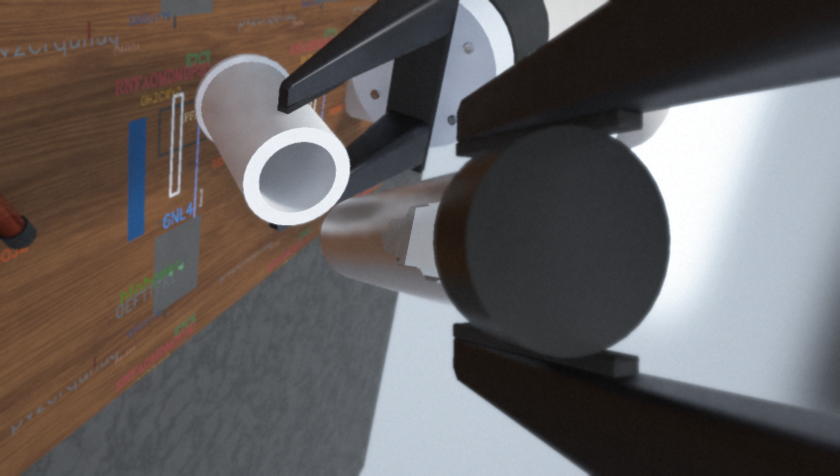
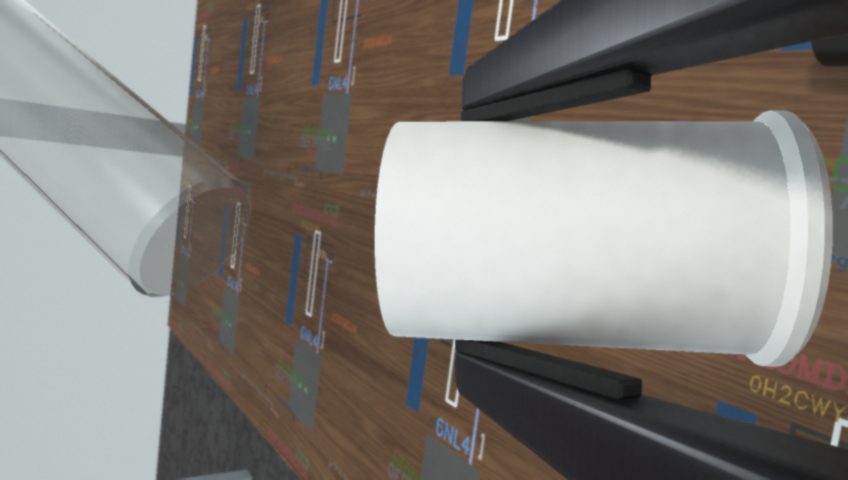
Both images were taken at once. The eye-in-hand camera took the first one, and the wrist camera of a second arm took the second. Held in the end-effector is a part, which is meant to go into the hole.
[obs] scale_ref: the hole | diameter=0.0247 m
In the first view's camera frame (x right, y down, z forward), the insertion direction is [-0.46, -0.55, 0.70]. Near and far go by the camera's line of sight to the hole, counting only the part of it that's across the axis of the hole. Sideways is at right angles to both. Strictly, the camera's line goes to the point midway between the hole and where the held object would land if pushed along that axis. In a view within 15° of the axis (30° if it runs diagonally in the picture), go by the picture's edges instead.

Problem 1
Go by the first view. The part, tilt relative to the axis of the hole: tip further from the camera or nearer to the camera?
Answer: further
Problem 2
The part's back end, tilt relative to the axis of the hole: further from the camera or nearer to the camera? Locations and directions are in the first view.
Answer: nearer
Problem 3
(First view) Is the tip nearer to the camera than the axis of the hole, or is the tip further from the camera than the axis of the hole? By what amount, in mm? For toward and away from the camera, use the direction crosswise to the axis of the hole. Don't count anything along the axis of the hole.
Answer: 6.8 mm further
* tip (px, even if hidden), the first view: (360, 238)
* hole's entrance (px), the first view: (298, 178)
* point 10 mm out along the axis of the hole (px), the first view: (309, 194)
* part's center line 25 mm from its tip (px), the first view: (382, 238)
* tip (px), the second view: (198, 242)
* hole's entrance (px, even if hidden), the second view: (400, 229)
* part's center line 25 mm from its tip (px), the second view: (102, 155)
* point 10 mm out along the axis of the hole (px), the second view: (340, 227)
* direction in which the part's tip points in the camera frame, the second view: [0.75, 0.58, -0.32]
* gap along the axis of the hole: 30.8 mm
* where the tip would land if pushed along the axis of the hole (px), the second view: (389, 248)
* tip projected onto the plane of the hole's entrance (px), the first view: (321, 184)
